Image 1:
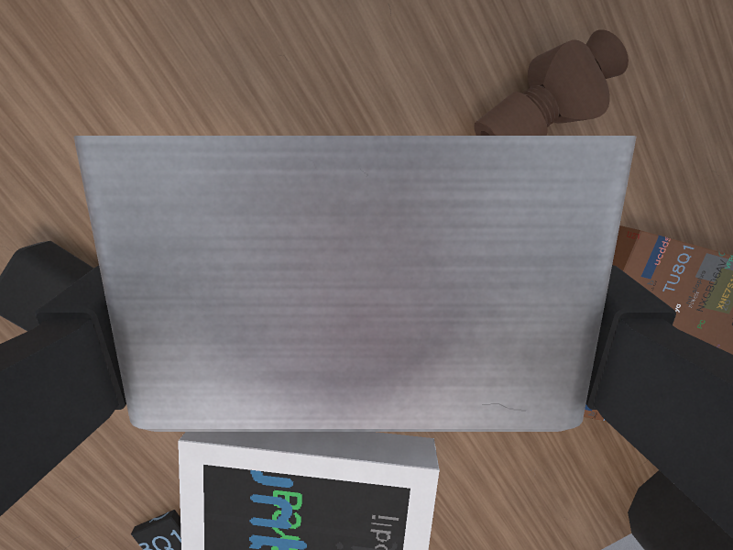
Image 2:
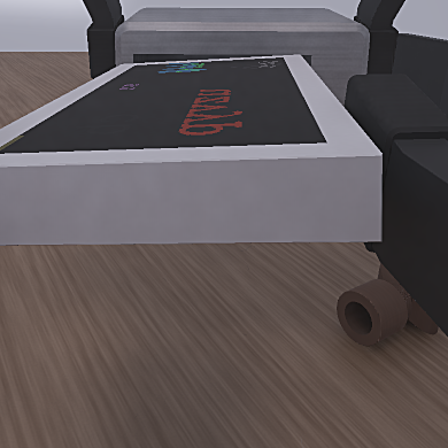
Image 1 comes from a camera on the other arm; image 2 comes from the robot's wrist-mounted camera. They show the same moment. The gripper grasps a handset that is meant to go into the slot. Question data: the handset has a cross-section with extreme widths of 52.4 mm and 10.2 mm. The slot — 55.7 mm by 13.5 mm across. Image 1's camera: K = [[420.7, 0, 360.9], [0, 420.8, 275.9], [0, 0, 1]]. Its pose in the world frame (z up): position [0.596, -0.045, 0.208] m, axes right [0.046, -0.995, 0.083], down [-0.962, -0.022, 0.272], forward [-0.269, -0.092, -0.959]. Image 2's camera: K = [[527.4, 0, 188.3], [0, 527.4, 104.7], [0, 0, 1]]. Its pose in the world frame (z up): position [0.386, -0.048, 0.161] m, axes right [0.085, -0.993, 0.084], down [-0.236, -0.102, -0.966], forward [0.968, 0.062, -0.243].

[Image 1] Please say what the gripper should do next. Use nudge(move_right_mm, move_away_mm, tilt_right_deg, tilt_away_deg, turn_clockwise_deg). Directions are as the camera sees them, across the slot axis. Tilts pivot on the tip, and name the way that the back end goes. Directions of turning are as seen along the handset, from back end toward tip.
nudge(3.8, 1.7, 5, 3, 4)
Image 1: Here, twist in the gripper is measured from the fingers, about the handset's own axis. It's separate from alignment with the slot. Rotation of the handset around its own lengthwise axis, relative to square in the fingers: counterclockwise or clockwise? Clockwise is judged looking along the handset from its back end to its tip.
counterclockwise
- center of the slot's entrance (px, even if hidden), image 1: (327, 387)
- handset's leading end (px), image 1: (311, 438)
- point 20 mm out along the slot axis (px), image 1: (330, 465)
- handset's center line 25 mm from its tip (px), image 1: (306, 536)
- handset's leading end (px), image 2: (210, 76)
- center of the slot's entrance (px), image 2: (221, 75)
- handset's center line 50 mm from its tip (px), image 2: (191, 113)
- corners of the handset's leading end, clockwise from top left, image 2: (121, 64), (300, 54), (301, 89), (124, 97)
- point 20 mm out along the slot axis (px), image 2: (222, 91)
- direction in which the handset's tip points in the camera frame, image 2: [0.11, -0.20, 0.97]
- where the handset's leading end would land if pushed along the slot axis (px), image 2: (210, 68)
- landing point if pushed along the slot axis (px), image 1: (309, 393)
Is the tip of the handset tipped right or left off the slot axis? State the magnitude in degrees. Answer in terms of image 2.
right, 4 degrees
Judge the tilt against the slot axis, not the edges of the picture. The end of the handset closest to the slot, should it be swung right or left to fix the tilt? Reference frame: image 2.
It should be swung left.
